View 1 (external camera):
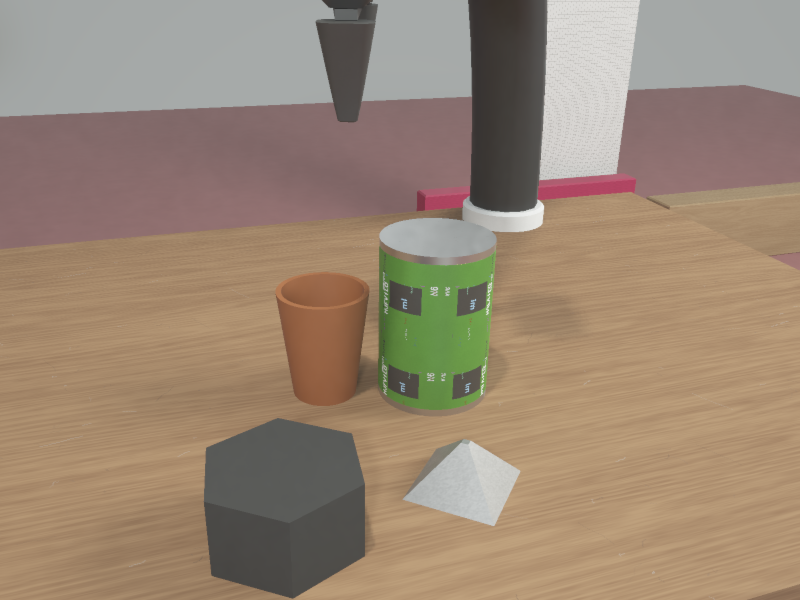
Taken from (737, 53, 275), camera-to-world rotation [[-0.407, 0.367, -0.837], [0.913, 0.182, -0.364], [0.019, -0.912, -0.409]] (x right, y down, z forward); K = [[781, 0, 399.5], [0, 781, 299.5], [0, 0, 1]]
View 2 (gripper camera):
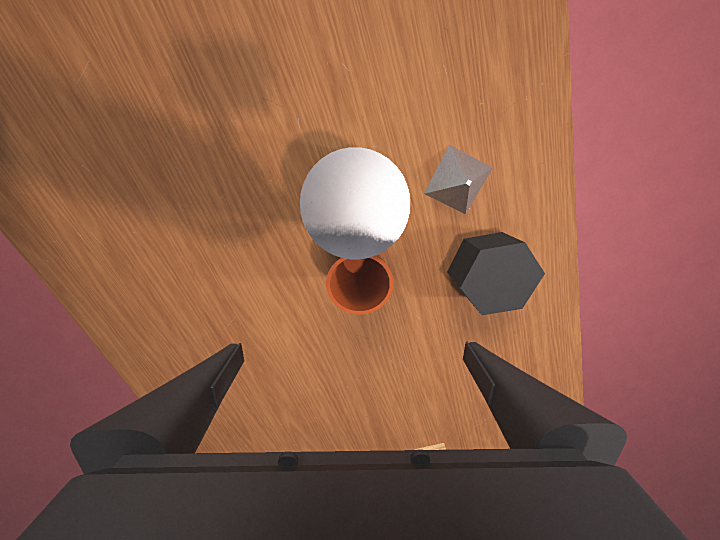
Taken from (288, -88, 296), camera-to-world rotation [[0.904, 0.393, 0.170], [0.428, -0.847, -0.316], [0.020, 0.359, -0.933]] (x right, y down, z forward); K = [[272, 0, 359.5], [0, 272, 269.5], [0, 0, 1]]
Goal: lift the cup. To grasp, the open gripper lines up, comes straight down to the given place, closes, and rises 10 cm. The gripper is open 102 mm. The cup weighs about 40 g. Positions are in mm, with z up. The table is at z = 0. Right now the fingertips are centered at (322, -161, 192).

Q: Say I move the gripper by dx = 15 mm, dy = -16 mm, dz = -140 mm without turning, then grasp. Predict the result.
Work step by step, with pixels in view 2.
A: Open fingertips: (308, 276) and (413, 276)
Their height above the table: 52 mm
Way in: clear.
The fingers overlap it by 22 mm from their tips.
Width at the pads: 59 mm
Once gripped, the pads press on it head-on.
Weight: about 40 g
Center of mass: (359, 269), 2 mm horizontally from the middle of where it's gripped
The pads can hold that.
Answer: It's held firmly, and lifts cleanly.

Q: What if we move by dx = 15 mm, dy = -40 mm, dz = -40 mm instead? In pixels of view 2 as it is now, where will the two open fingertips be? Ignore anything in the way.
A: (270, 367) and (426, 365)

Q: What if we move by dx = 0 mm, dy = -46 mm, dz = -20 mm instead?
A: (233, 388) and (408, 386)

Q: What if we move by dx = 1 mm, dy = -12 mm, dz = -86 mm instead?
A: (282, 293) and (414, 292)

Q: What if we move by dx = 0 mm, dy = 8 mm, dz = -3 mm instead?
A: (250, 335) and (471, 333)

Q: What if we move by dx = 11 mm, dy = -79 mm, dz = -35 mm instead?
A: (244, 412) and (395, 410)

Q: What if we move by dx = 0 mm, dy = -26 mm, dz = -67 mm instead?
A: (268, 319) and (409, 318)

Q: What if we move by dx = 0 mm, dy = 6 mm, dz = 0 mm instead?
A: (246, 342) and (471, 340)

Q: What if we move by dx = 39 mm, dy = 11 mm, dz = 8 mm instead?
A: (329, 375) and (556, 373)
